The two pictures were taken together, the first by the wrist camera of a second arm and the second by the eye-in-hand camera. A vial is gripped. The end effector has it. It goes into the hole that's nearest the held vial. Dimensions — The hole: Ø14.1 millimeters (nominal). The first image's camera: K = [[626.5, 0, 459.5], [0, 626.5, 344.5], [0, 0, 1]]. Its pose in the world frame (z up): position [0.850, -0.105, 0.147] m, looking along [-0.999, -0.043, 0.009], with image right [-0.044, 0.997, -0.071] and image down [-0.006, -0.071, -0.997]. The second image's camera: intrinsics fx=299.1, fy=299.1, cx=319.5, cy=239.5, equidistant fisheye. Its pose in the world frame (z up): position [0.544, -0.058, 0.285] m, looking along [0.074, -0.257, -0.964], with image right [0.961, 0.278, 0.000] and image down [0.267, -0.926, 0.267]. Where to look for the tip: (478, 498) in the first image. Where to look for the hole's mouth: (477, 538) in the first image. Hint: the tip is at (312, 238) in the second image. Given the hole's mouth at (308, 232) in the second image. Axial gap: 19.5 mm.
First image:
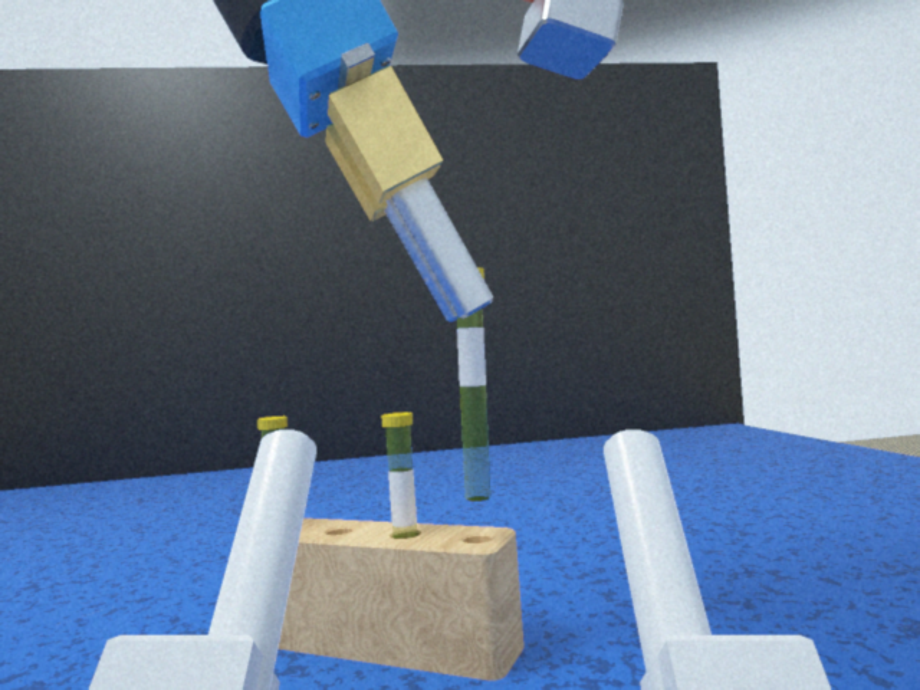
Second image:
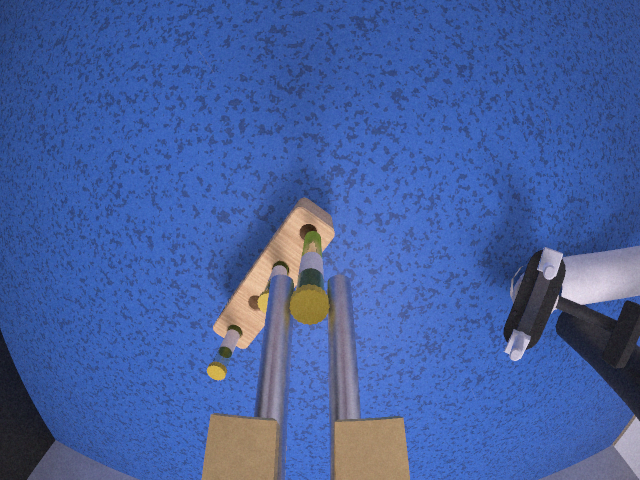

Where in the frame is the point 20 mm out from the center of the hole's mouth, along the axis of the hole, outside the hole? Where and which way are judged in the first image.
(474, 496)
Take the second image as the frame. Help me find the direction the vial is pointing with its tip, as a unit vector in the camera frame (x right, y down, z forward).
[-0.01, -0.24, 0.97]
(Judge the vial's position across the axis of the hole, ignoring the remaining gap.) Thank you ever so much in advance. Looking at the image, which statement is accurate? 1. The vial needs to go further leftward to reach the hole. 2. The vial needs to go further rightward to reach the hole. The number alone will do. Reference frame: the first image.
1
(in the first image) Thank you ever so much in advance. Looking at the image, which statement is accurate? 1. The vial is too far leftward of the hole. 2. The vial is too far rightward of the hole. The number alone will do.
2
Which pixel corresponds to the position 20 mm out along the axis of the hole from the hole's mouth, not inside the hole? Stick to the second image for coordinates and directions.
(307, 239)
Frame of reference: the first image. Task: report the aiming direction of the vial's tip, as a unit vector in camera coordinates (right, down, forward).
[0.05, 1.00, 0.00]
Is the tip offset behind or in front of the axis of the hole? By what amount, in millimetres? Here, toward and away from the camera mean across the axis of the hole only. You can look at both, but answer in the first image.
3.8 mm in front
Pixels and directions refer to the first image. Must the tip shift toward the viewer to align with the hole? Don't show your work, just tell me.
no
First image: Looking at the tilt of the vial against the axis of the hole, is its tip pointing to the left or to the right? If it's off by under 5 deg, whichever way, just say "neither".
neither
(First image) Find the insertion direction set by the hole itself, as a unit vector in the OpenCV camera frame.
[0.07, 1.00, -0.01]
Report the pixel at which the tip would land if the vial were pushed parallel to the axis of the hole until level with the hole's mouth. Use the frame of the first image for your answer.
(481, 540)
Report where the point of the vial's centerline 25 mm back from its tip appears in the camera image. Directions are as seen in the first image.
(475, 445)
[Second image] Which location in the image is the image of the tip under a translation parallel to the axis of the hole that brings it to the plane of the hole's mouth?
(313, 232)
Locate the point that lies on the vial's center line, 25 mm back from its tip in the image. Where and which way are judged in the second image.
(312, 248)
